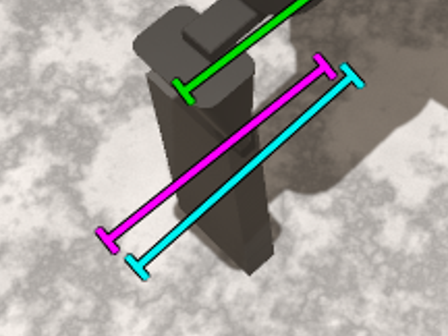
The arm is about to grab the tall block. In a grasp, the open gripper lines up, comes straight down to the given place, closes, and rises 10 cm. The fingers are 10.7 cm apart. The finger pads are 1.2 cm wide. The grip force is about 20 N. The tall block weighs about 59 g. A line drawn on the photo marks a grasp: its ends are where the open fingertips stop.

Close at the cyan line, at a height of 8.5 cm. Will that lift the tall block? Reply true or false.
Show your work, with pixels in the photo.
Open fingertips: [137, 267] and [352, 75]
Way in: clear.
The fingers overlap it by 2.1 cm from their tips.
Width at the pads: 1.3 cm
Once gripped, the pads press on it head-on.
Weight: about 59 g
Center of mass: [214, 170], 2.1 cm horizontally from the middle of where it's gripped
The pads can hold that.
Answer: true
